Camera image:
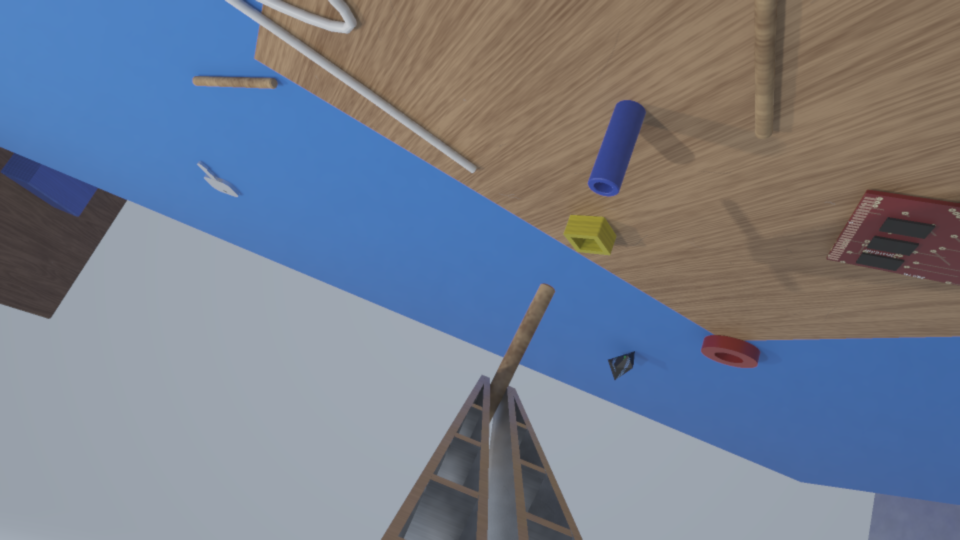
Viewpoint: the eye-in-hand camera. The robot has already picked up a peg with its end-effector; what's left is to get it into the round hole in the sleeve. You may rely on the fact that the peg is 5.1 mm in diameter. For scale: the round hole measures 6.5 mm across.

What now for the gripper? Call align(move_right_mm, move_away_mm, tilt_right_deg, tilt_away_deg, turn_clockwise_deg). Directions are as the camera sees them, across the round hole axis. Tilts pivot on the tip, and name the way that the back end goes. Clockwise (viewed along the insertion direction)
align(5.8, 3.9, 7, -6, 0)
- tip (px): (548, 286)
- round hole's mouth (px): (603, 188)
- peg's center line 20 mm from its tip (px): (520, 343)
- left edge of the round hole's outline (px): (593, 185)
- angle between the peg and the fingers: 68.0°
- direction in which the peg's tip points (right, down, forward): [0.46, -0.87, 0.18]
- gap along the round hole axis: 40.8 mm
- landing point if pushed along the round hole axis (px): (588, 177)
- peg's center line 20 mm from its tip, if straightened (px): (527, 345)
